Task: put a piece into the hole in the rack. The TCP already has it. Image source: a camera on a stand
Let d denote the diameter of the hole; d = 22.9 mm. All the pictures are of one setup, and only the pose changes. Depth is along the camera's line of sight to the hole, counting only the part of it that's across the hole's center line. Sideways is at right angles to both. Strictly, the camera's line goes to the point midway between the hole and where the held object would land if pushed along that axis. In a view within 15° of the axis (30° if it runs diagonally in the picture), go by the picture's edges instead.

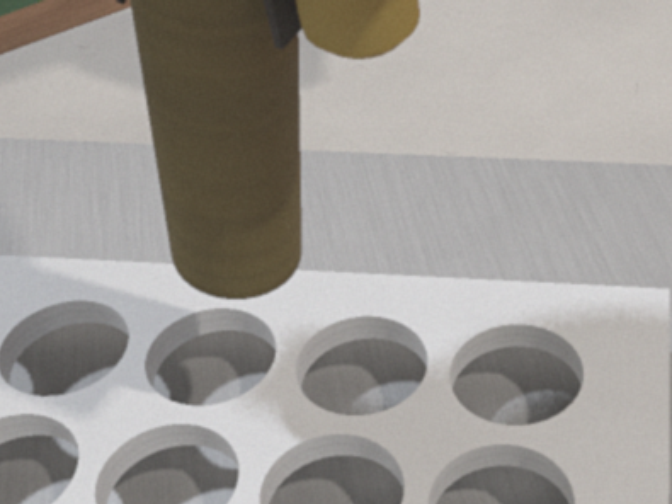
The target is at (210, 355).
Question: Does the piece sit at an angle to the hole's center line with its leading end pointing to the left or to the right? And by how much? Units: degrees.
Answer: Left, 7 deg

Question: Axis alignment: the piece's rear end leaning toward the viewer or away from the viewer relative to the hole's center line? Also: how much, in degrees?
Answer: Toward, 9 deg

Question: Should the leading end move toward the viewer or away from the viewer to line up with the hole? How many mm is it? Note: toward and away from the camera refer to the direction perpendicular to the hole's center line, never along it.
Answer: Away, 10.8 mm
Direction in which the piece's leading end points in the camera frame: [-0.13, 0.55, 0.83]

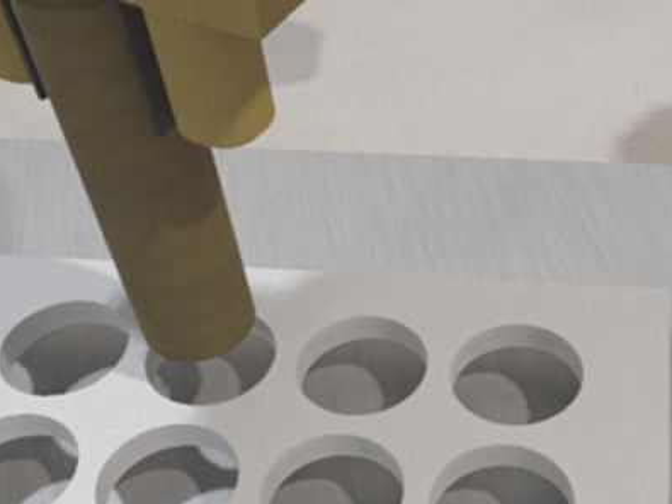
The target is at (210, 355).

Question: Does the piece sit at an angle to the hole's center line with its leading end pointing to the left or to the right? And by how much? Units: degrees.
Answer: 0 deg

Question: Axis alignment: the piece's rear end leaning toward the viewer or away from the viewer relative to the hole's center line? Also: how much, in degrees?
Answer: 0 deg

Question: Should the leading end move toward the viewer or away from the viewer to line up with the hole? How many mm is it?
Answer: 0.0 mm
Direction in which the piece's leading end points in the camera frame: [0.03, 0.63, 0.77]

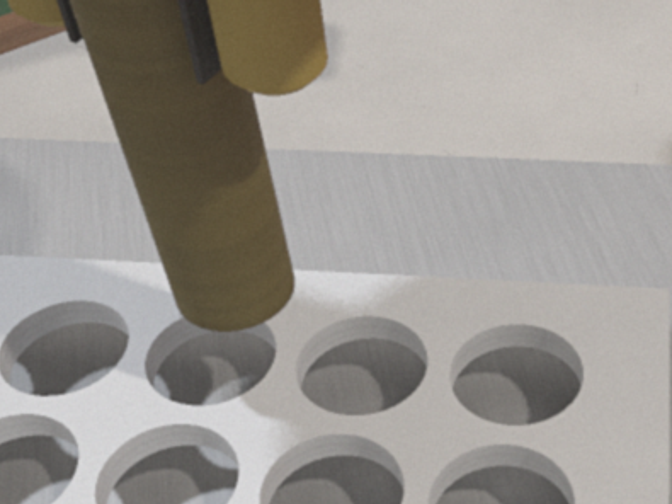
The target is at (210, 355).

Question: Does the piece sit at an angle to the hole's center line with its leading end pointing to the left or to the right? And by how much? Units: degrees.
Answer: 0 deg

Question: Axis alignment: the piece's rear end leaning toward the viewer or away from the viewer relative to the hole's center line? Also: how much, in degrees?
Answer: 0 deg

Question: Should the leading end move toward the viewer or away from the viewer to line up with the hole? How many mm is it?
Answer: Away, 6.0 mm
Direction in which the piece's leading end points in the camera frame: [0.03, 0.63, 0.77]

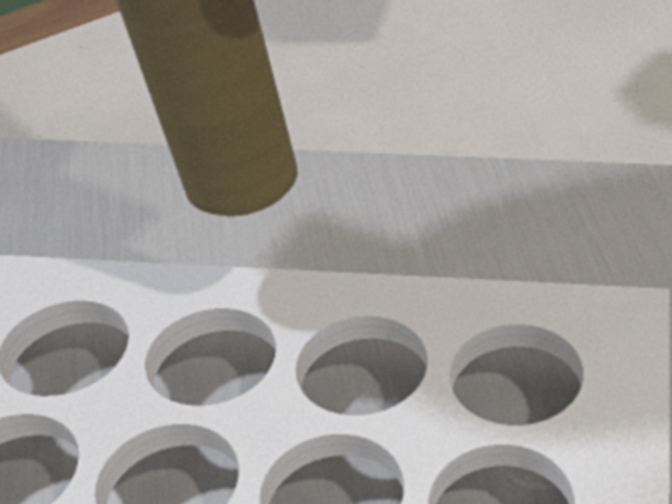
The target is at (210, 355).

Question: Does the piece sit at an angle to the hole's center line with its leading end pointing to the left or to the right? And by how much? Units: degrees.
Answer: Right, 2 deg

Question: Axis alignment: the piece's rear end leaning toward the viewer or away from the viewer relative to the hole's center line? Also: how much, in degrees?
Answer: Away, 3 deg

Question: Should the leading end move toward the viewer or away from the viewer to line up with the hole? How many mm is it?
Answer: Toward, 13.6 mm
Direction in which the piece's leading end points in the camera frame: [0.09, 0.66, 0.75]

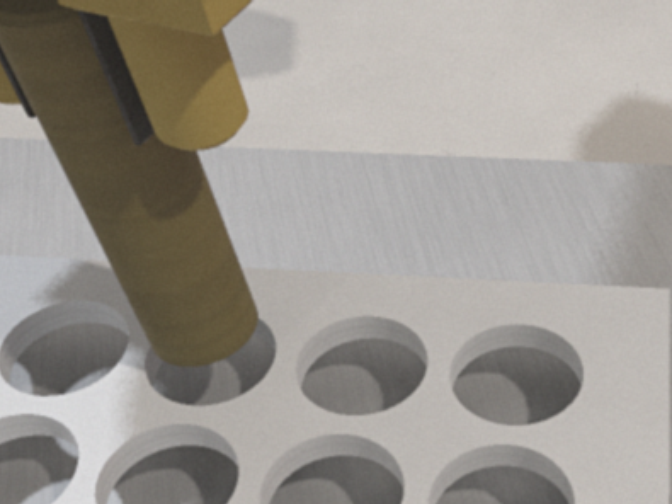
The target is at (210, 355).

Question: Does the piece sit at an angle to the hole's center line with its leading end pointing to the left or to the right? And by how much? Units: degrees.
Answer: Right, 4 deg

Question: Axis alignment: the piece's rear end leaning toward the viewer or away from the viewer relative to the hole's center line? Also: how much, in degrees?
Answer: Away, 3 deg

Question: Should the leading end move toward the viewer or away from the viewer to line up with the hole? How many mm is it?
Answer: Toward, 2.5 mm
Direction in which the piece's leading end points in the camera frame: [0.12, 0.64, 0.76]

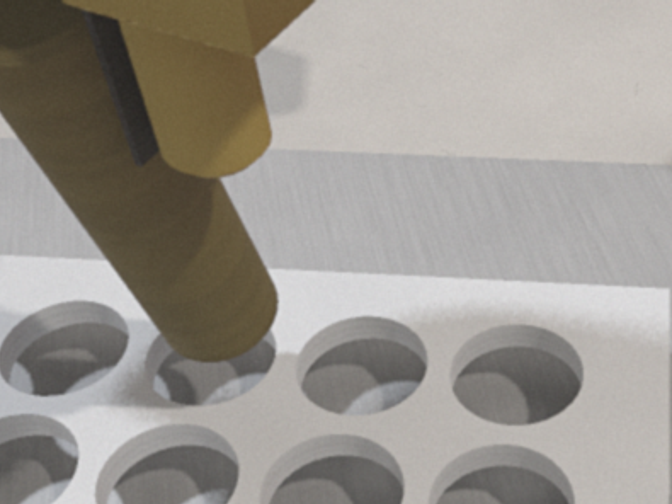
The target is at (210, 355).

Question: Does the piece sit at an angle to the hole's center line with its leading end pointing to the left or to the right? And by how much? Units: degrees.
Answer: Right, 9 deg

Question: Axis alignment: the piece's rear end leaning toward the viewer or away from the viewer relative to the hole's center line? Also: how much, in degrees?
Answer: Toward, 10 deg

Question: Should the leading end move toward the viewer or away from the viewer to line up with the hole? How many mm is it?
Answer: Away, 8.8 mm
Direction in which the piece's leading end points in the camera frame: [0.12, 0.45, 0.88]

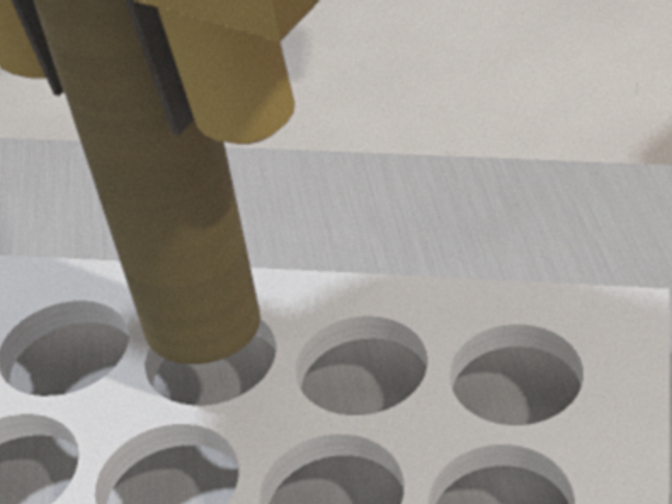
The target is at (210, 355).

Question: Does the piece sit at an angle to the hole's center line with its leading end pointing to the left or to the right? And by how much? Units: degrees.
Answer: Left, 2 deg

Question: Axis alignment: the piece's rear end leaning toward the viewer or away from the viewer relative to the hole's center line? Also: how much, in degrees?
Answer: 0 deg

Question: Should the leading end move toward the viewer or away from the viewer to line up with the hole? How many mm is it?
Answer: Away, 3.1 mm
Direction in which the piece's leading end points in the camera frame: [0.00, 0.65, 0.76]
